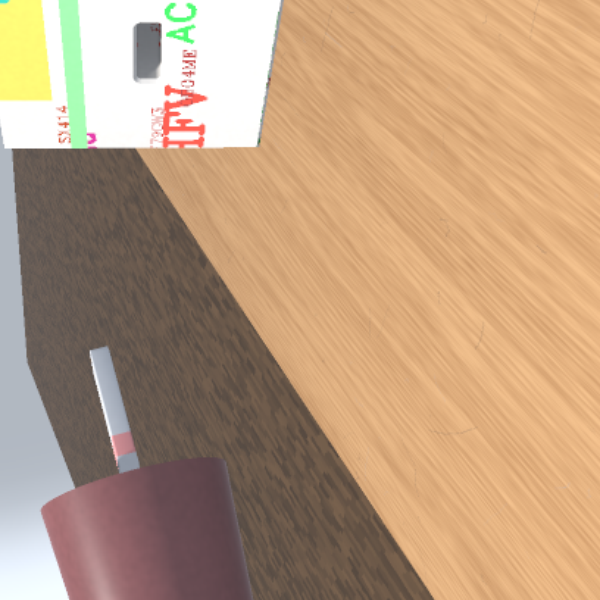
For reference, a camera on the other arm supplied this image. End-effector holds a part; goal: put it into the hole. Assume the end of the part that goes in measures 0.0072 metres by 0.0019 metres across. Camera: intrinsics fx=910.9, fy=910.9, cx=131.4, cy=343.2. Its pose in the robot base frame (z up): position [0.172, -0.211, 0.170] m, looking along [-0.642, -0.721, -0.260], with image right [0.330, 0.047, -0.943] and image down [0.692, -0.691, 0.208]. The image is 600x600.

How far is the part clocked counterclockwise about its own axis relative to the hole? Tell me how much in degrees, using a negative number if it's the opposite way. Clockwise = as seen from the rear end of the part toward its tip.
2

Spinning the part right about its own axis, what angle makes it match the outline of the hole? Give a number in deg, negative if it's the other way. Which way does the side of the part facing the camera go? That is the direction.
2

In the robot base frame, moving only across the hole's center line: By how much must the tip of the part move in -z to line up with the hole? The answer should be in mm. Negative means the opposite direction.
4.2

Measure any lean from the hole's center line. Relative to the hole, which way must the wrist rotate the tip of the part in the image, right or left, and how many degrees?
Right, 14 degrees

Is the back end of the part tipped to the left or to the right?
right

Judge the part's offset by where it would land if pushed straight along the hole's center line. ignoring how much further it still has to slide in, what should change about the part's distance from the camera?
make it closer

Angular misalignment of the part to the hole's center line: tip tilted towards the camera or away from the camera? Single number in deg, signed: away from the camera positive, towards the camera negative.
-12

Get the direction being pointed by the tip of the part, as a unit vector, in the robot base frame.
[-0.91, 0.40, -0.03]

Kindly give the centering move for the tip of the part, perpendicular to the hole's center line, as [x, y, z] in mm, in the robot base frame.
[3.2, 7.2, -4.2]

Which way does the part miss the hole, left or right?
left

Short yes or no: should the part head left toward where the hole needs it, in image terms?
No
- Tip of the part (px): [100, 358]
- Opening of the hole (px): [149, 53]
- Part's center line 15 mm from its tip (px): [137, 502]
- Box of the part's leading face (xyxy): [89, 345, 110, 371]
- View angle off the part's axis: 73°
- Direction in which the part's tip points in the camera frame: [-0.25, -0.92, 0.31]
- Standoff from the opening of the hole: 36.2 mm
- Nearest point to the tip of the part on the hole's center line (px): [154, 321]
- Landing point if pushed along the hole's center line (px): [104, 99]
